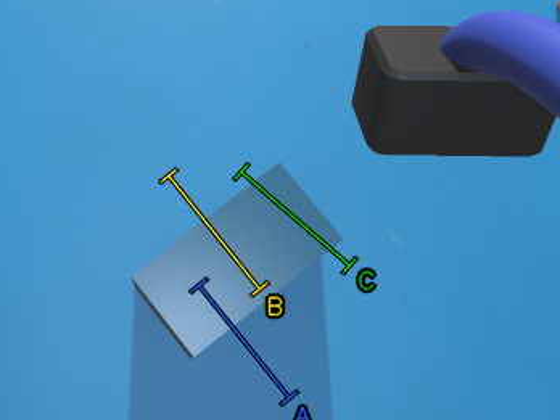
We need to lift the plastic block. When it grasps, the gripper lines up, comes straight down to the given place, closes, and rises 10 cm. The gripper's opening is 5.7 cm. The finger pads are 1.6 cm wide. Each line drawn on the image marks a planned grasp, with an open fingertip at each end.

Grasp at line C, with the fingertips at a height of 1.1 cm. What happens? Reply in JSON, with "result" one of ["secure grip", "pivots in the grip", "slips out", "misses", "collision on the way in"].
{"result": "secure grip"}
